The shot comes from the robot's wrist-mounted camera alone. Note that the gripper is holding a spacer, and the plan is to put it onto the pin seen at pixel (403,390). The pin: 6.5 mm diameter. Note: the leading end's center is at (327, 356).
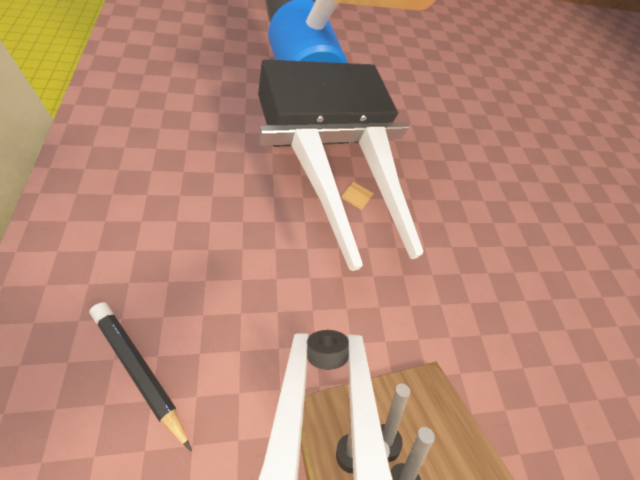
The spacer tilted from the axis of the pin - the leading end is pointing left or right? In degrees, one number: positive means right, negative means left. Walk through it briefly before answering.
Leading end at (327, 356)
10 mm back along its center line: (327, 334)
If it were straight, that would be at (329, 340)
The difference has a component of 3.5 px left
At about 2.63 px/mm, that's 3.5 / 2.63 = 1.3 mm
Its tail end leans asin(1.3 / 10) = 7° that way, so its leading end points right
Answer: 7
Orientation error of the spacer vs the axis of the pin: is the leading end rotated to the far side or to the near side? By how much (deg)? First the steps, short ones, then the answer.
Leading end at (327, 356)
10 mm back along its center line: (327, 334)
If it were straight, that would be at (329, 340)
The difference has a component of 6.4 px to the far side
At about 2.16 px/mm, that's 6.4 / 2.16 = 3.0 mm
Its tail end leans asin(3.0 / 10) = 17° that way, so its leading end points to the near side
Answer: 17 degrees to the near side
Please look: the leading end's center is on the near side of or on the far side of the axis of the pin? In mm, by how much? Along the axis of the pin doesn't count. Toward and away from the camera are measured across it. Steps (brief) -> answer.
Leading end at (327, 356), pin at (403, 390)
Gap along the axis ≈ 29.5 mm
Pushed straight on, it lands at (324, 398)
Its miss has a component of 30.4 px to the near side
Scale that way ≈ 2.06 px/mm
Offset = 30.4 / 2.06 = 14.8 mm
Answer: 14.8 mm to the near side
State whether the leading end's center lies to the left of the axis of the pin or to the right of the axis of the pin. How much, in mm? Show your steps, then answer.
Leading end at (327, 356), pin at (403, 390)
Gap along the axis ≈ 29.5 mm
Pushed straight on, it lands at (324, 398)
Its miss has a component of 75.6 px left
Scale that way ≈ 2.3 px/mm
Offset = 75.6 / 2.3 = 32.9 mm
Answer: 32.9 mm left
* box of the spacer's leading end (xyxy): [307, 344, 348, 370]
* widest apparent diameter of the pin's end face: 15 px
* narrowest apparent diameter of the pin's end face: 12 px
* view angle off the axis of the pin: 34 degrees
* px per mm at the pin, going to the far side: 2.0
